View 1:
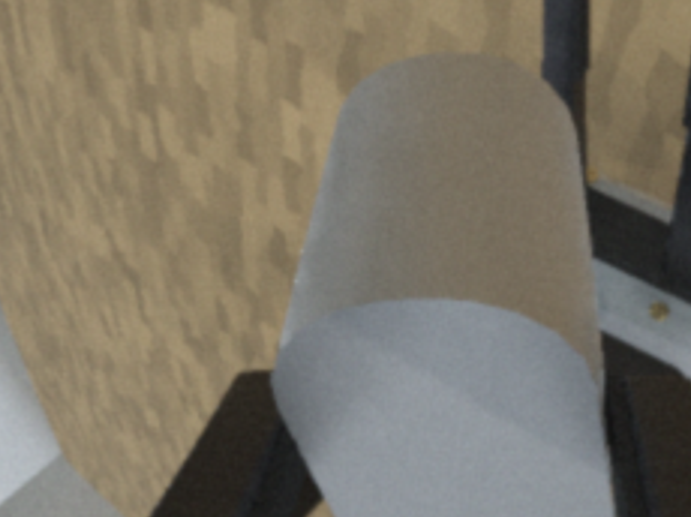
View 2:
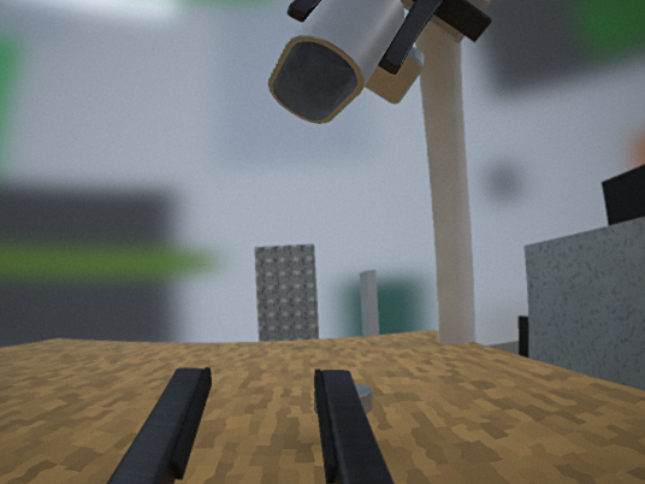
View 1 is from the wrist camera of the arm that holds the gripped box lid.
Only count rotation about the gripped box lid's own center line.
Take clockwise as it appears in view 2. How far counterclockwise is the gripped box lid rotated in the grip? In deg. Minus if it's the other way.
-7.9

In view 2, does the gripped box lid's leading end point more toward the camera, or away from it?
toward
